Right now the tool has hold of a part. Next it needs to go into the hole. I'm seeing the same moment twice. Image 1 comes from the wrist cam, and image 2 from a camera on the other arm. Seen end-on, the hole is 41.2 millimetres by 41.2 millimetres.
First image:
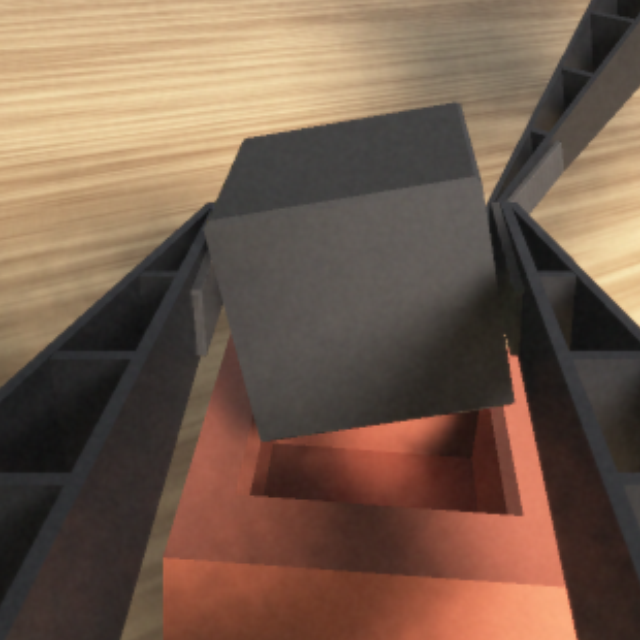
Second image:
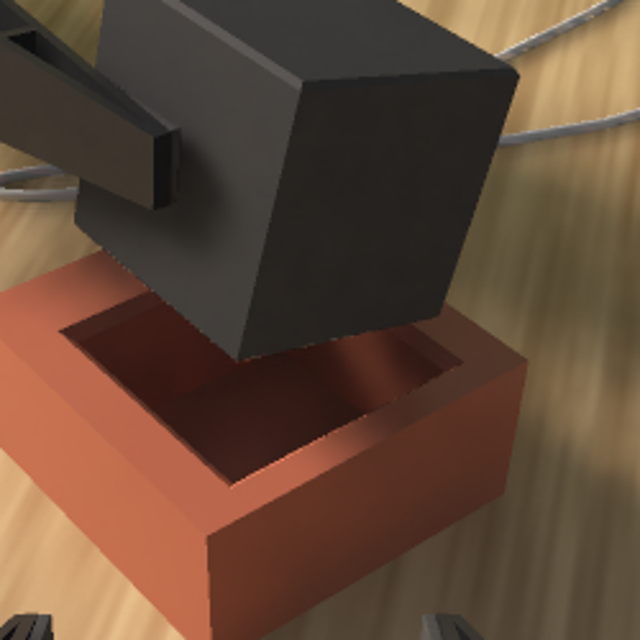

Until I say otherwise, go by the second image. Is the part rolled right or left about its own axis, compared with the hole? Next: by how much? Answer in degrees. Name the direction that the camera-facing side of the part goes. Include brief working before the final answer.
Across its lower end, its midline runs from (182, 216) to (338, 339)
Matched to the hole, that would run from (182, 216) to (338, 339)
So it's rolled about 0°
So: 0 degrees
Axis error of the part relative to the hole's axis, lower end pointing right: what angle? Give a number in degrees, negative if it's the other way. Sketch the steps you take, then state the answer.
Lower end at (256, 275)
30 mm back along its center line: (304, 73)
If it were straight, that would be at (255, 82)
The difference has a component of 49.3 px right
At about 7.51 px/mm, that's 49.3 / 7.51 = 6.6 mm
Its top leans asin(6.6 / 30) = 13° that way, so its lower end points left
So: -13
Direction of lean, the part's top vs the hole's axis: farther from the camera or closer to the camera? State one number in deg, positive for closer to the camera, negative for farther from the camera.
-9
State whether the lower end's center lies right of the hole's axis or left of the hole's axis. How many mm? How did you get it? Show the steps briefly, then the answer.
Lower end at (256, 275), hole at (259, 346)
Gap along the axis ≈ 12.8 mm
Pushed straight in, it lands at (257, 344)
Its miss has a component of 1.8 px left
Scale that way ≈ 6.42 px/mm
Offset = 1.8 / 6.42 = 0.3 mm
So: left, 0.3 mm
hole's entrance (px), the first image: (381, 419)
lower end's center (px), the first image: (387, 359)
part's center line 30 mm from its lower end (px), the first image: (354, 199)
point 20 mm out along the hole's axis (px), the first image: (391, 321)
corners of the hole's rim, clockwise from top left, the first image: (278, 349), (485, 365), (509, 506), (249, 487)
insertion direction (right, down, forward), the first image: [-0.09, 0.92, 0.39]
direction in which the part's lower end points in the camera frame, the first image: [0.18, 0.92, 0.36]
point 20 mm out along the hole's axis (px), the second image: (258, 234)
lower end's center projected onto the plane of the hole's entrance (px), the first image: (380, 421)
